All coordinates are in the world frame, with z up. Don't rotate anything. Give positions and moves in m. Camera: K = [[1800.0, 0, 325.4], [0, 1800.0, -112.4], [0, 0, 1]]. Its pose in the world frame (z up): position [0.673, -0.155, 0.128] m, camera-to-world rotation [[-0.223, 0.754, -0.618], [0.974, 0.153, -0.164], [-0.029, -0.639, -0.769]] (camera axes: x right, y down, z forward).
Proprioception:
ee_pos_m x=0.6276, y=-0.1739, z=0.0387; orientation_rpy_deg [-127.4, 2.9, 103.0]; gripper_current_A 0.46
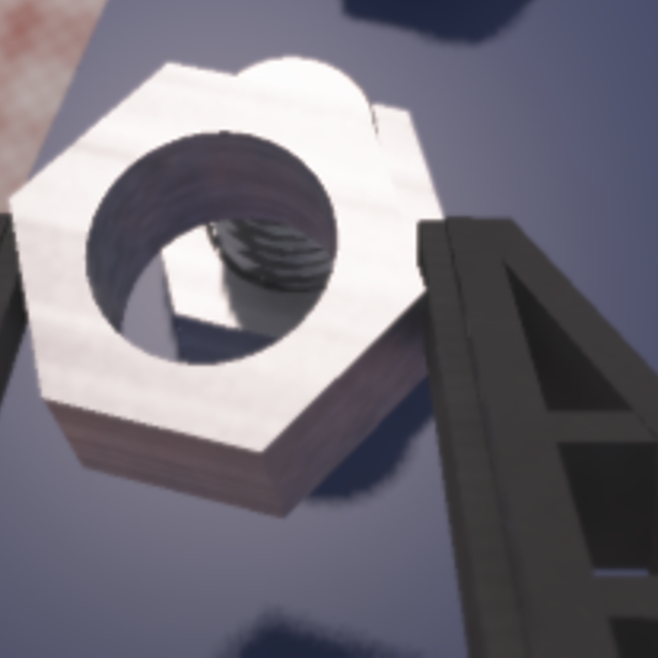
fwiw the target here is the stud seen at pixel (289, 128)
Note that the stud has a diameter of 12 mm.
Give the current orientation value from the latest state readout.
[-127.4, 2.9, 103.0]
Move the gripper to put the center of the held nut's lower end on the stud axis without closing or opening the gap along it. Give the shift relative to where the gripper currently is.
x=-0.0181, y=-0.0019, z=0.0000
